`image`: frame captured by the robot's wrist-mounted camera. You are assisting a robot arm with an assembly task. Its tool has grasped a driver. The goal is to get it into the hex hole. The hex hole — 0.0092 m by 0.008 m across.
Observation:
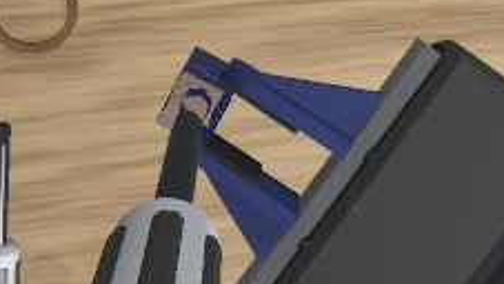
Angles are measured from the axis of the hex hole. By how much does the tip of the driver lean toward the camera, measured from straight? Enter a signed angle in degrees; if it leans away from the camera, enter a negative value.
4°

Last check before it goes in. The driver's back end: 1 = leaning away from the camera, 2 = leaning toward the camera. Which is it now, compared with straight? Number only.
1

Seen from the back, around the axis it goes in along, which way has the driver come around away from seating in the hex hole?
Counterclockwise

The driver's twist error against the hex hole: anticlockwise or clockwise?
The twist error is anticlockwise.

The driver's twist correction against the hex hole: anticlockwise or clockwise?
The twist correction is clockwise.

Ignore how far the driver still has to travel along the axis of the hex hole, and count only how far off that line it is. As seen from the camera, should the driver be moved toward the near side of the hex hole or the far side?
near

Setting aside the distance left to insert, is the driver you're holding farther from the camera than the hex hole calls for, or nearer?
Farther

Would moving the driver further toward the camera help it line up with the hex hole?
Yes

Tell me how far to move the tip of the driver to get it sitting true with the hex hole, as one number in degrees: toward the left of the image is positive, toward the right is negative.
-3°
